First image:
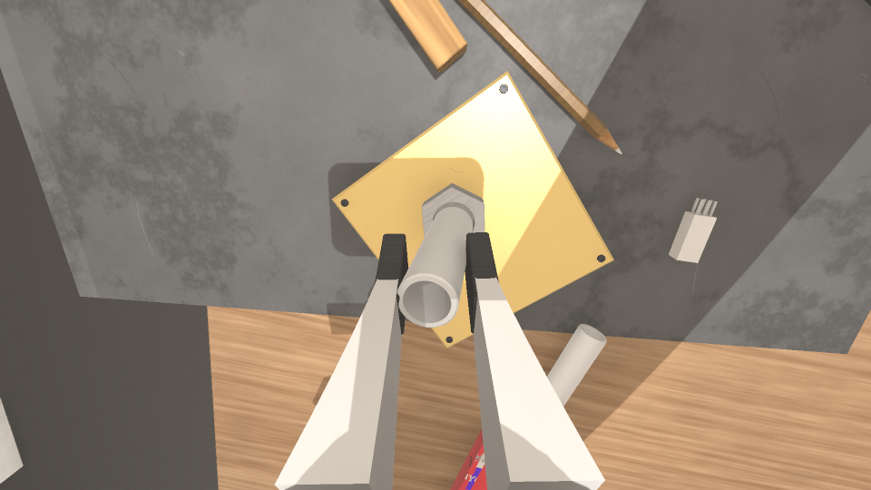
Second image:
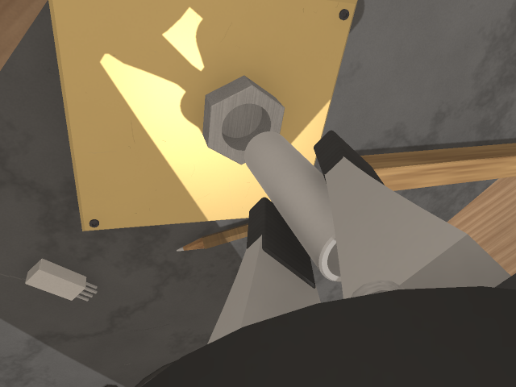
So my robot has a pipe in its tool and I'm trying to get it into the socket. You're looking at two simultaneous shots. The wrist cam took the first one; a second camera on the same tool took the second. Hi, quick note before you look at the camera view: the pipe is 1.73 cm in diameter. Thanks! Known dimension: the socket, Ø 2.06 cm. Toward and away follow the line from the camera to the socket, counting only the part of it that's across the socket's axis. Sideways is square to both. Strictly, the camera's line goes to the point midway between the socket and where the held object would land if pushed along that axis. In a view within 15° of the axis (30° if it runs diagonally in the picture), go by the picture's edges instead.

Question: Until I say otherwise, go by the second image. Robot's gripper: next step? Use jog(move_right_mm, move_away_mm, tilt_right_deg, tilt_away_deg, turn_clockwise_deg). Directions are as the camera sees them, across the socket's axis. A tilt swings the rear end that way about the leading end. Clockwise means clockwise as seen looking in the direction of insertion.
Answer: jog(-1.1, -3.4, -4, 5, 0)
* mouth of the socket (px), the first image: (453, 222)
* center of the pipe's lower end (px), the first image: (452, 225)
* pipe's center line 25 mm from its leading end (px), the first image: (445, 248)
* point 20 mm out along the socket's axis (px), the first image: (452, 235)
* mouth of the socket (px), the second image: (246, 128)
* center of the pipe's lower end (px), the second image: (266, 153)
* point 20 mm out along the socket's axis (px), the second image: (261, 151)
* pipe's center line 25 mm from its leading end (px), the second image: (292, 183)
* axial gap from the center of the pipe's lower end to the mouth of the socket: 18 mm
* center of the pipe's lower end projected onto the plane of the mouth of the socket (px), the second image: (252, 132)
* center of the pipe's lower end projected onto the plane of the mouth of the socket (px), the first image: (453, 215)
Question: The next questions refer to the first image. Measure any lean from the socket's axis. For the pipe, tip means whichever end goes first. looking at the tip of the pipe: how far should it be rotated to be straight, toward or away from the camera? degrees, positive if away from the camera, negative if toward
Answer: +4°
